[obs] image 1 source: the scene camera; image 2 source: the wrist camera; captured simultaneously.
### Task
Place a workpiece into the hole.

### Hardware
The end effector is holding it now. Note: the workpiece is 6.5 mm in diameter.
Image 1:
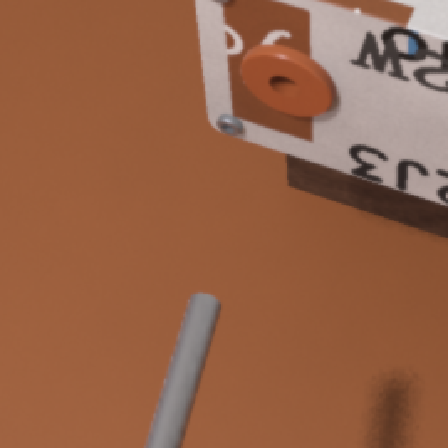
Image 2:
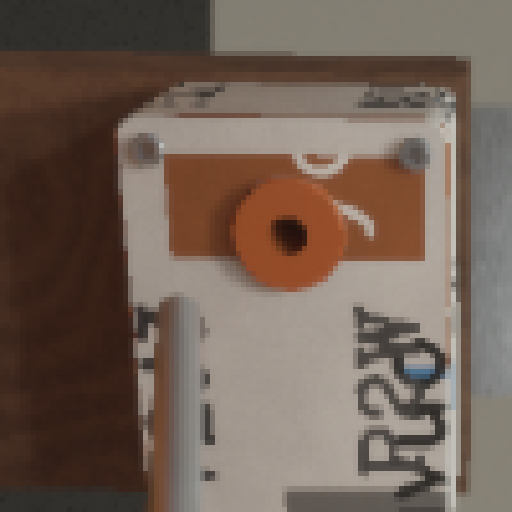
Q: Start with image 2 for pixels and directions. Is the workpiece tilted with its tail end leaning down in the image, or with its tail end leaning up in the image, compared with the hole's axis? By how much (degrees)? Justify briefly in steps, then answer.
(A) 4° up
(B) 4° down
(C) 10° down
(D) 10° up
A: Tip at [178, 315]
50 mm back along its center line: [175, 496]
If it were straight, that would be at [95, 429]
The difference has a component of 72.5 px down in the image
At about 7.94 px/mm, that's 72.5 / 7.94 = 9.1 mm
Its tail end leans asin(9.1 / 50) = 10° that way, so its tip points up in the image
=> C
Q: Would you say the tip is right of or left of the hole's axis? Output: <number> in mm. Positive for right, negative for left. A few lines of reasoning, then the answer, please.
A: Tip at [178, 315], hole at [288, 236]
Gap along the axis ≈ 45.5 mm
Pushed straight in, it lands at [230, 244]
Its miss has a component of 58.7 px left
Scale that way ≈ 5.79 px/mm
Offset = 58.7 / 5.79 = 10.1 mm
=> -10.1
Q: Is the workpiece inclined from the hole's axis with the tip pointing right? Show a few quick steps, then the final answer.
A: Tip at [178, 315]
50 mm back along its center line: [175, 496]
If it were straight, that would be at [95, 429]
The difference has a component of 68.3 px right
At about 8.44 px/mm, that's 68.3 / 8.44 = 8.1 mm
Its tail end leans asin(8.1 / 50) = 9° that way, so its tip points left
=> no
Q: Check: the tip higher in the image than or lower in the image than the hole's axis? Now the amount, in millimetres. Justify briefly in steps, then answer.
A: Tip at [178, 315], hole at [288, 236]
Gap along the axis ≈ 45.5 mm
Pushed straight in, it lands at [230, 244]
Its miss has a component of 8.4 px down in the image
Scale that way ≈ 5.77 px/mm
Offset = 8.4 / 5.77 = 1.5 mm
=> lower, 1.5 mm
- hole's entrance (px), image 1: [285, 86]
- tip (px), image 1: [205, 303]
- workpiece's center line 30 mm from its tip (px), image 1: [167, 432]
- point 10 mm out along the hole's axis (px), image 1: [266, 126]
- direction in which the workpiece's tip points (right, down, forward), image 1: [0.21, -0.77, 0.60]
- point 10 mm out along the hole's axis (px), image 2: [280, 249]
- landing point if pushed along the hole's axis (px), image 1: [294, 118]
